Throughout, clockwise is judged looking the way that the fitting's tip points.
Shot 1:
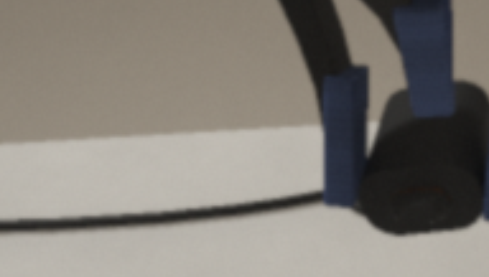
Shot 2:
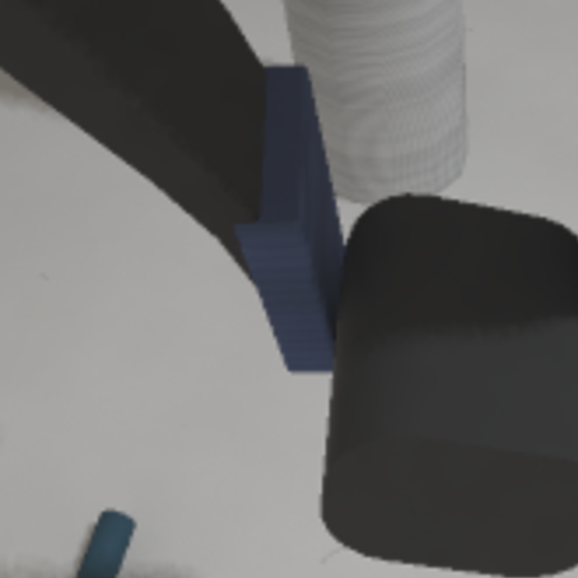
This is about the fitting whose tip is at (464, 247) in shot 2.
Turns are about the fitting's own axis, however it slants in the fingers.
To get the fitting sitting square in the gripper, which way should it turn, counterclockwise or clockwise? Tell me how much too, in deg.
15° counterclockwise

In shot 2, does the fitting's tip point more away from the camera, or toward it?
away

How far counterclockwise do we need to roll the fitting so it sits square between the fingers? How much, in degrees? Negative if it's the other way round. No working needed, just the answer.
15
